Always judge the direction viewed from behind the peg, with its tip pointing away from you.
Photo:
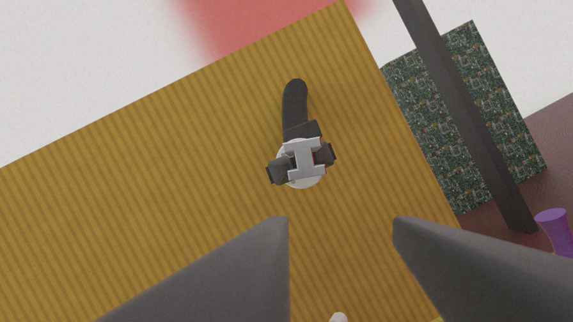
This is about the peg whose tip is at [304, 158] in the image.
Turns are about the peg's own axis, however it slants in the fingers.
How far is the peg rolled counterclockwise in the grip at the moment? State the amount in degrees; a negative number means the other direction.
+11
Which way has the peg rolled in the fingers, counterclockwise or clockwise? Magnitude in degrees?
Counterclockwise, 11 degrees
